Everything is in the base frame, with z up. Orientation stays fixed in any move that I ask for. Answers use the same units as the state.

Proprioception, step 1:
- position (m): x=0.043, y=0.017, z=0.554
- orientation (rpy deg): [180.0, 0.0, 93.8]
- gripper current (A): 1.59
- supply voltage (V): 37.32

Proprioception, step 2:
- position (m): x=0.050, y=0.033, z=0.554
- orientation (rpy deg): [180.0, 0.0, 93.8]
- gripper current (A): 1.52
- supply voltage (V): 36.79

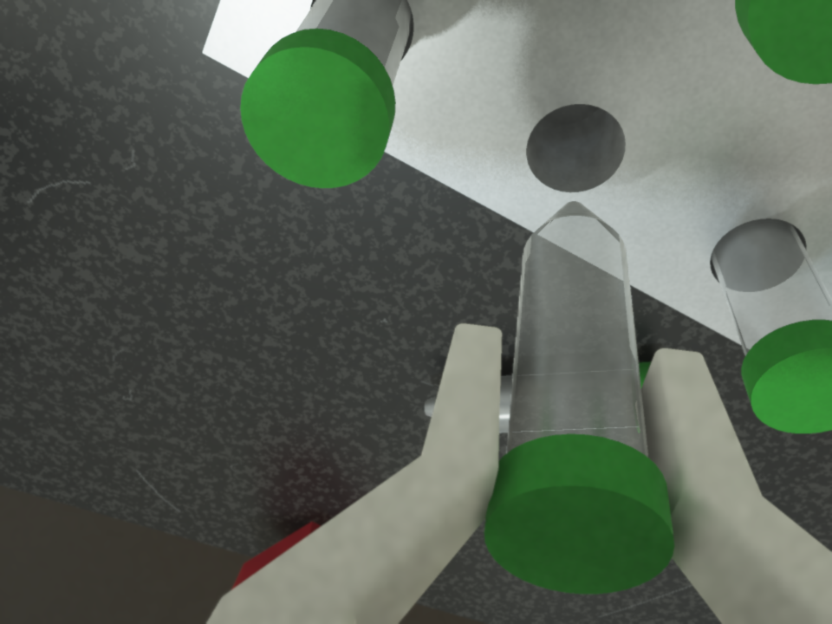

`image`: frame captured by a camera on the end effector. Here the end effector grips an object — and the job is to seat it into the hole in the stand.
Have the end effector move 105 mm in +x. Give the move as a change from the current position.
x=0.105, y=0.000, z=0.000

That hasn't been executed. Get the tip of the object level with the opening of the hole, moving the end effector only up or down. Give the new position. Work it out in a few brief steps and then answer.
Now at x=0.050, y=0.033, z=0.554
Move by x=0.000, y=0.000, z=-0.011
x: 0.050 + 0.000 = 0.050
y: 0.033 + 0.000 = 0.033
z: 0.554 - 0.011 = 0.543
Final answer: x=0.050, y=0.033, z=0.543

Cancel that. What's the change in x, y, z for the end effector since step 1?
x=0.007, y=0.016, z=0.000

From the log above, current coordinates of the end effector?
x=0.050, y=0.033, z=0.554
